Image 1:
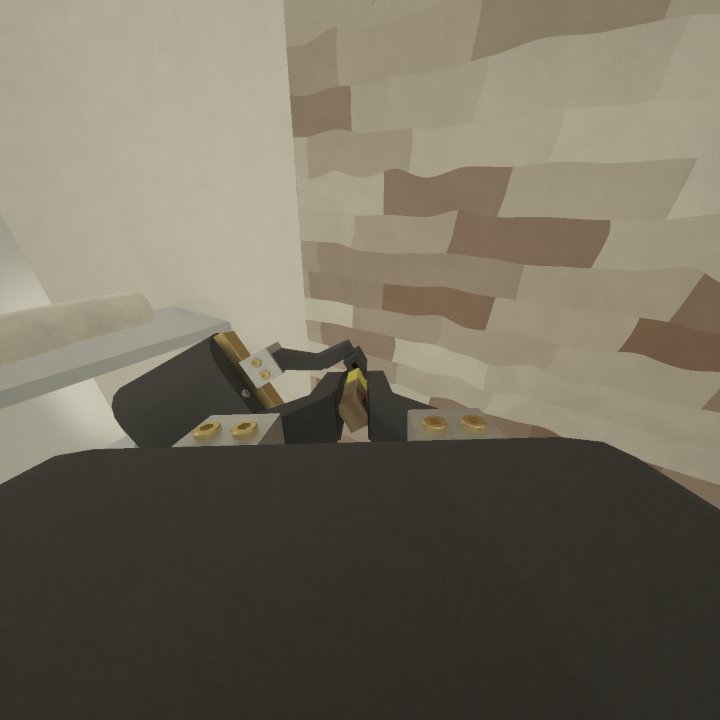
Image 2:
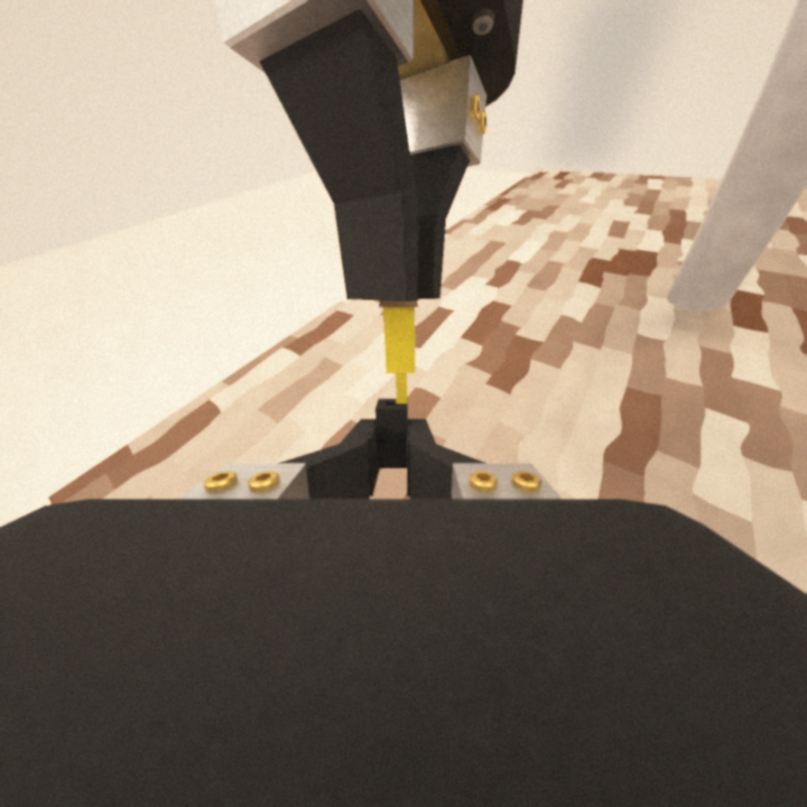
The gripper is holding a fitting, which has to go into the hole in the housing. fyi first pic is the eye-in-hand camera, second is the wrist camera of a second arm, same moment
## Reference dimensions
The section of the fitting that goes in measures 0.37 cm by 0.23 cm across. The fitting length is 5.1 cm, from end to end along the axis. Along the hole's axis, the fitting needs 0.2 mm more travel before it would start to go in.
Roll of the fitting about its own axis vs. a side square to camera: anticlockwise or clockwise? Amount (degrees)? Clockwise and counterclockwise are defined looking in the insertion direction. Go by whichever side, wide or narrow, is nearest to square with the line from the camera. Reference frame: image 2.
Hard to tell from this view: probably between 43° clockwise and 6° anticlockwise. I'd look again from closer, or from another side.
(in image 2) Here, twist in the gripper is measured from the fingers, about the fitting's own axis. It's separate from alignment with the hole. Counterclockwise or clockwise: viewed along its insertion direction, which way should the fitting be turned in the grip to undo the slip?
It should be turned clockwise in the grip.
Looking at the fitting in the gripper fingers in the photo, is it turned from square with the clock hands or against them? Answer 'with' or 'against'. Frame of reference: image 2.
against
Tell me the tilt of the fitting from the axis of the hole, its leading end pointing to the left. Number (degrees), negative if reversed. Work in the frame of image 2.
-1
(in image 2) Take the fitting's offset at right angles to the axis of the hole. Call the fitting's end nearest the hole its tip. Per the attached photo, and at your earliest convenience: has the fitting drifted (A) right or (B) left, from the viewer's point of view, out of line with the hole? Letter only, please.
A
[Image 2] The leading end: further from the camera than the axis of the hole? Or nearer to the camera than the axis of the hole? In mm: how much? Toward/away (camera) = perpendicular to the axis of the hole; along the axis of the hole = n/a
further, 0.1 mm
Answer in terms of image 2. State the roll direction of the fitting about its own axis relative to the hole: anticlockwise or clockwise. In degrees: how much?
Unclear from this view: somewhere between 11° clockwise and 25° anticlockwise. I'd look again from closer, or from another side.
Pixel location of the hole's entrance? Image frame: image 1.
(355, 366)
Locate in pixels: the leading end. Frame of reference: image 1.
(358, 371)
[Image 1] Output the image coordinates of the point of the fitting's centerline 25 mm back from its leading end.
(356, 387)
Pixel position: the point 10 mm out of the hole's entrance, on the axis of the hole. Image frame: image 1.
(353, 372)
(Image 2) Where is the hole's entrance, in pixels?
(392, 403)
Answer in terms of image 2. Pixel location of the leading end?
(402, 402)
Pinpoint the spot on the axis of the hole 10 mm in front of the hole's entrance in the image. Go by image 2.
(391, 375)
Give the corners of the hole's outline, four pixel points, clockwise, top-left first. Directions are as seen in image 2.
(386, 401), (398, 401), (398, 405), (385, 405)
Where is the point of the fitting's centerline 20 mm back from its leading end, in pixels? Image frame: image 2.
(400, 344)
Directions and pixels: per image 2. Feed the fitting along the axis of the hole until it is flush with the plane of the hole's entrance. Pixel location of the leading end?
(402, 403)
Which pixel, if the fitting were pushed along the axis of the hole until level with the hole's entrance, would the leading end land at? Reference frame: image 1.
(358, 371)
